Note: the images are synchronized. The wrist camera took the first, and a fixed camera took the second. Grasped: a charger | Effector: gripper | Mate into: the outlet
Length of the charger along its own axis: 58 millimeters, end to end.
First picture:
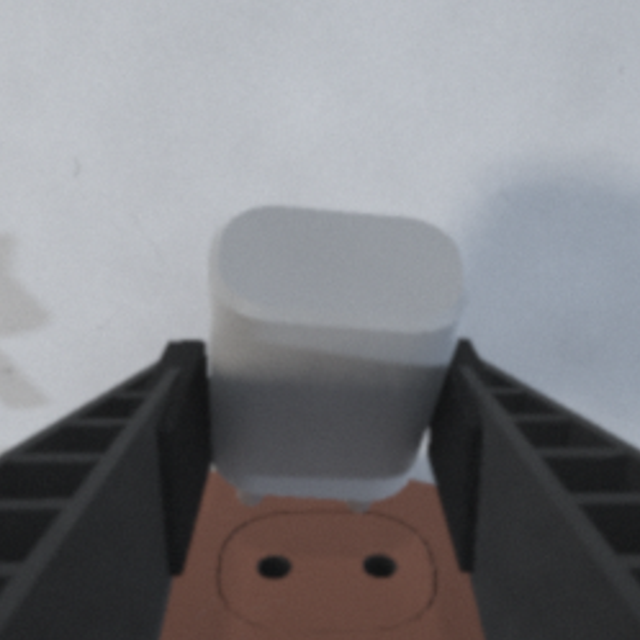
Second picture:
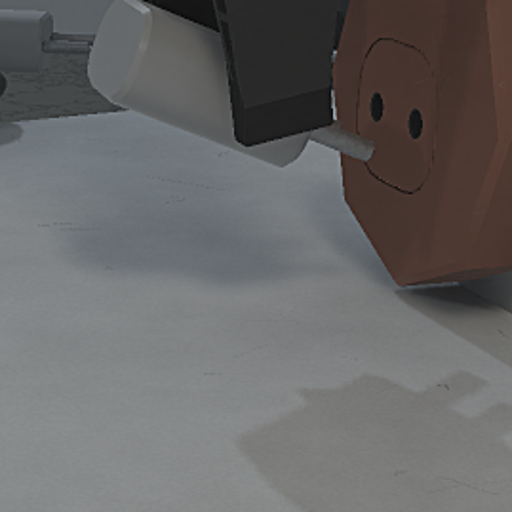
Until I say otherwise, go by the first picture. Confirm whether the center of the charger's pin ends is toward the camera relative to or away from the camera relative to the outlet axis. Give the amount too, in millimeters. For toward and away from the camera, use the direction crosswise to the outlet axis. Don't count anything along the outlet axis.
Away, 4.1 mm
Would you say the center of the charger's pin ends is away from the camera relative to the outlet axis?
Yes
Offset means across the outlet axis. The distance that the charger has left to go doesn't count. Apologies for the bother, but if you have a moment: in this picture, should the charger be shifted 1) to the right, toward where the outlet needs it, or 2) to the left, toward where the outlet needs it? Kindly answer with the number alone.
1
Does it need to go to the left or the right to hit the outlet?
right
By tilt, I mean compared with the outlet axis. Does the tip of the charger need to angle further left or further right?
Further right
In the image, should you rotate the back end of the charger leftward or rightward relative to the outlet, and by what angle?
Leftward, 4.3°
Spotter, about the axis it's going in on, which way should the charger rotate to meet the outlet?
Counterclockwise
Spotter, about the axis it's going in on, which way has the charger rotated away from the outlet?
Clockwise
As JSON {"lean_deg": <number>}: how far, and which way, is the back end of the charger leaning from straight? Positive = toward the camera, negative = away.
{"lean_deg": 21.3}
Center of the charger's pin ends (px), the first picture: (304, 500)
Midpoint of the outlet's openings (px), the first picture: (327, 566)
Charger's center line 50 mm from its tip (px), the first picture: (334, 306)
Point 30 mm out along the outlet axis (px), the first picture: (333, 427)
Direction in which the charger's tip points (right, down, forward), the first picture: [-0.10, 0.59, 0.80]
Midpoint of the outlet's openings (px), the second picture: (395, 115)
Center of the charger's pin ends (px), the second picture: (354, 141)
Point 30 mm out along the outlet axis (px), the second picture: (270, 121)
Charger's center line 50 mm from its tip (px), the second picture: (151, 60)
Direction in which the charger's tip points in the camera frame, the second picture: [0.89, 0.24, 0.40]
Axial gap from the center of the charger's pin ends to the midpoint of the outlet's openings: 11.7 mm
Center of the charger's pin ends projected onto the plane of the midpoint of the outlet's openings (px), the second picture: (402, 139)
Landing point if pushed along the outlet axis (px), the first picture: (303, 550)
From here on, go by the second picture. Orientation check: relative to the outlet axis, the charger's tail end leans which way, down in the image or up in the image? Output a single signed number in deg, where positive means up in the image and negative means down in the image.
21.7
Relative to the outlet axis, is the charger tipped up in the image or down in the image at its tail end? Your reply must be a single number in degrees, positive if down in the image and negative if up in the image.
-21.7
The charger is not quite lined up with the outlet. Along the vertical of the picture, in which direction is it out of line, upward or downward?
Downward
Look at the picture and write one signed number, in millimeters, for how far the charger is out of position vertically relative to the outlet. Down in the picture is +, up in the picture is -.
+5.2 mm
